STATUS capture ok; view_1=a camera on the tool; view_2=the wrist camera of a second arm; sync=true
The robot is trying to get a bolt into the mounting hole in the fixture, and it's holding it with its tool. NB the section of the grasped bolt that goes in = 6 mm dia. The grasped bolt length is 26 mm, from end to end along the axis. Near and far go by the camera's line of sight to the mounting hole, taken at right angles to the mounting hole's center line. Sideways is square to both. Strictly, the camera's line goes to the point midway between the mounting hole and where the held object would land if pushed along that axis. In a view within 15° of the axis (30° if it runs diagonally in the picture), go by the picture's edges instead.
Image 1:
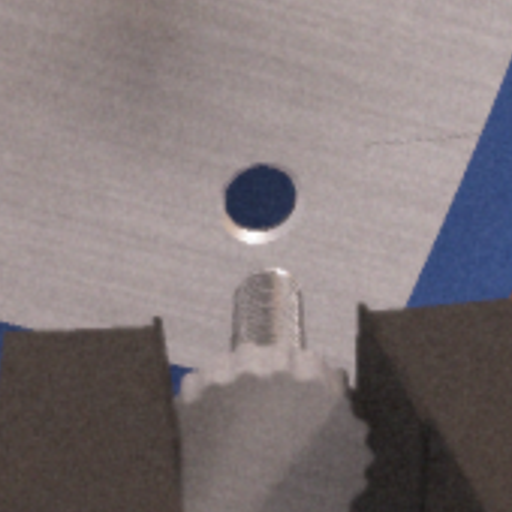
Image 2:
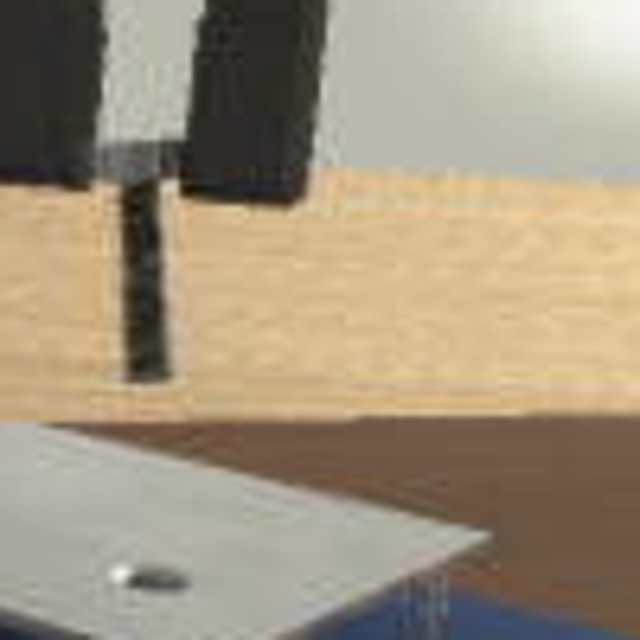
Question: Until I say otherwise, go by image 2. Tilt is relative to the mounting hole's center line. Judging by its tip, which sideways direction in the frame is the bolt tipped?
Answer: Right

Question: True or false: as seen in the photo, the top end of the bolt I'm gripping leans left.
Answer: True
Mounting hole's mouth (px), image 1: (261, 203)
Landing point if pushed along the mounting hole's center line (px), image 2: (132, 570)
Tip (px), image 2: (148, 381)
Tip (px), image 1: (268, 297)

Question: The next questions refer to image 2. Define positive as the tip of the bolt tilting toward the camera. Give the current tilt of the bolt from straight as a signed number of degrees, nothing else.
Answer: 6

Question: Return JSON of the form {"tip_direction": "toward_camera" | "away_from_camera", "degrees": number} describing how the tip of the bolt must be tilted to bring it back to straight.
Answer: {"tip_direction": "away_from_camera", "degrees": 6}
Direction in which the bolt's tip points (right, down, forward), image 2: [0.07, 0.99, 0.14]
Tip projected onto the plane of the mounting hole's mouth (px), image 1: (234, 189)
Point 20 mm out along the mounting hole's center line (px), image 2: (168, 404)
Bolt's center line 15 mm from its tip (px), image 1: (267, 382)

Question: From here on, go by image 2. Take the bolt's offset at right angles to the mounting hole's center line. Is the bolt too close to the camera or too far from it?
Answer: Too far

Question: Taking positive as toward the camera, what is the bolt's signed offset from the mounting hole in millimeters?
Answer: -2 mm
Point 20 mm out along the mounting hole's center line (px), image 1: (295, 300)
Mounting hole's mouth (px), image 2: (153, 578)
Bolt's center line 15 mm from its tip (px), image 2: (141, 244)
